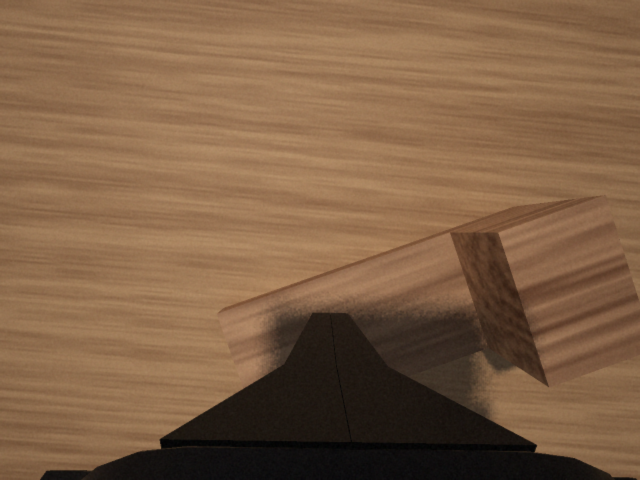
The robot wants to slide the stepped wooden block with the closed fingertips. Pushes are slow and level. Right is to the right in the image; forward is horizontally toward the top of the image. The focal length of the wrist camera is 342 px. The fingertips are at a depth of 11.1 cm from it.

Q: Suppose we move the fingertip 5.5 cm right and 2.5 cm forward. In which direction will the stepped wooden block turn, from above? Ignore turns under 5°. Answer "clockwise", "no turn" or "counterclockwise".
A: clockwise

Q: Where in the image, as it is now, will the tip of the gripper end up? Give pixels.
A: [497, 239]

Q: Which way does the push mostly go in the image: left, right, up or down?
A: right

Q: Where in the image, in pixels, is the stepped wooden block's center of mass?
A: [452, 300]

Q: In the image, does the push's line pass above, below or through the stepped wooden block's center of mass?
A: Above it

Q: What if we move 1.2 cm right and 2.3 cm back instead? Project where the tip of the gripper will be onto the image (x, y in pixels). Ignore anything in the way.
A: [367, 387]

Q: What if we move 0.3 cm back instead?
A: [329, 325]

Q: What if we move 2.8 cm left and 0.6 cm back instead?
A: [242, 336]
